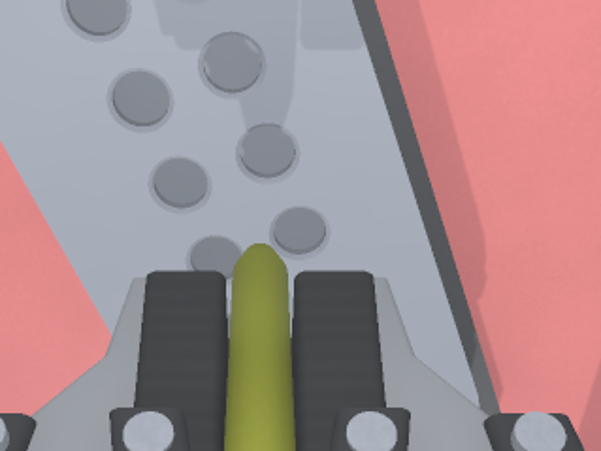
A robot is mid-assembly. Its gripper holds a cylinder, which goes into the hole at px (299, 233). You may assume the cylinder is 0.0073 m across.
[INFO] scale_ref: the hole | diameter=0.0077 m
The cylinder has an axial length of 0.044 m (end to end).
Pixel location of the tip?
[260, 257]
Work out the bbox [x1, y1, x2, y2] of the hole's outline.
[273, 209, 326, 256]
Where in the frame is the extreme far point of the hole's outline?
[300, 256]
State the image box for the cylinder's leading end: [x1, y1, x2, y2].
[243, 243, 276, 271]
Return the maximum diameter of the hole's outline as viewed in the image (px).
53
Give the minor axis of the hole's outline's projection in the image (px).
47
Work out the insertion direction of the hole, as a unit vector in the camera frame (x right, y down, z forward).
[0.00, -0.55, 0.83]
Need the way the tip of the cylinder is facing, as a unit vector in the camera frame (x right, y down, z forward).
[0.00, -0.57, 0.82]
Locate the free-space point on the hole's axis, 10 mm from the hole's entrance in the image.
[302, 268]
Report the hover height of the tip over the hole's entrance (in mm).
10
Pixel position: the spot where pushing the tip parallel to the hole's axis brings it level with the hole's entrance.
[260, 221]
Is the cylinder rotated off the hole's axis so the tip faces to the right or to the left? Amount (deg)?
0°
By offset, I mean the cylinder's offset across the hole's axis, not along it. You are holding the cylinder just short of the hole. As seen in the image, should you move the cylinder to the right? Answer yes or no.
Yes
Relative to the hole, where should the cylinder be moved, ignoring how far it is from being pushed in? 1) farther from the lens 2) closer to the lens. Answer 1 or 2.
1
